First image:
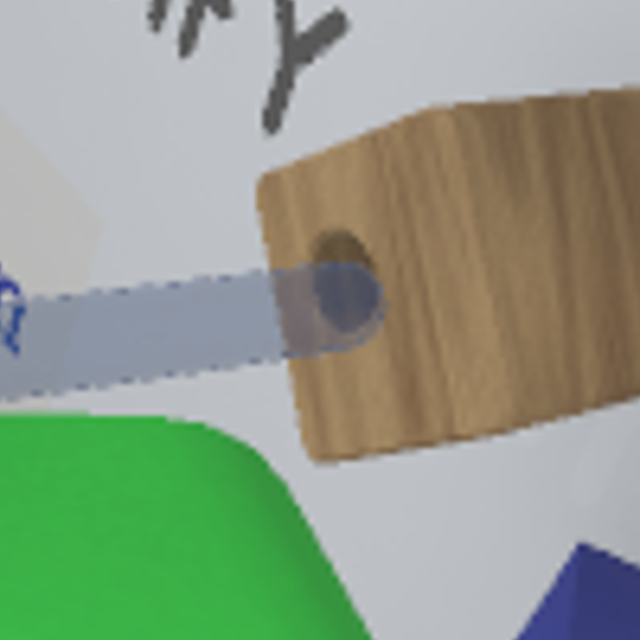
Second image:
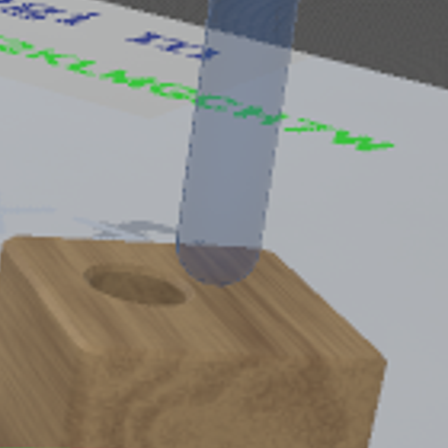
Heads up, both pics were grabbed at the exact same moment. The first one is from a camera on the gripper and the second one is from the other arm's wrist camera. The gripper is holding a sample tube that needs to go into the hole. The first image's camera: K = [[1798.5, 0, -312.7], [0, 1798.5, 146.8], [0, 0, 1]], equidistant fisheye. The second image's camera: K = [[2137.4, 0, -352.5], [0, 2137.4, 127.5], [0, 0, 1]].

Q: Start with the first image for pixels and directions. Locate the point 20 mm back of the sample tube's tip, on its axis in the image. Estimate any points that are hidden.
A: (201, 325)
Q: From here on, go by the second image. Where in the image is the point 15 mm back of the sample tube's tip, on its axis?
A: (233, 139)
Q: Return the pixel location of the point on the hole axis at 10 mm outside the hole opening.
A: (155, 190)
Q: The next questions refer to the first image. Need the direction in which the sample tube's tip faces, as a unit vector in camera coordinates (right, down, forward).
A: [0.95, -0.06, 0.31]
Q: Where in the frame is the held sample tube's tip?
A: (374, 301)
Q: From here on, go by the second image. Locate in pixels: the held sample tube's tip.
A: (212, 282)
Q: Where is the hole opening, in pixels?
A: (138, 283)
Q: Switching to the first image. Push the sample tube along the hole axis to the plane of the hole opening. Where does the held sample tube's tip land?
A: (386, 298)
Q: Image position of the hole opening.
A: (339, 283)
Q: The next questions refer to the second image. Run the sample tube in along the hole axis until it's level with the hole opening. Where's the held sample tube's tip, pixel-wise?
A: (209, 297)
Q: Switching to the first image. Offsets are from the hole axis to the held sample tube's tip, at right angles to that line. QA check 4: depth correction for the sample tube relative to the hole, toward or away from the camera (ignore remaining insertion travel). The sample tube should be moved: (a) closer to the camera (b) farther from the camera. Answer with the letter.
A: b
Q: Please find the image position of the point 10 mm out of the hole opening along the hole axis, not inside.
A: (259, 296)
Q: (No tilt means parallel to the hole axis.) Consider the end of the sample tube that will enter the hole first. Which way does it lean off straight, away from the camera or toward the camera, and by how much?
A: Toward the camera, 2°
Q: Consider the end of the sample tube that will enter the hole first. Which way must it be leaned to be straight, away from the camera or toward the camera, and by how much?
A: Away from the camera, 2°
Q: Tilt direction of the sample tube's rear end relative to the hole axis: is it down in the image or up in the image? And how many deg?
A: 1° up
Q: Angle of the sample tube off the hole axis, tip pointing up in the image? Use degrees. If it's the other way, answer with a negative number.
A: -1
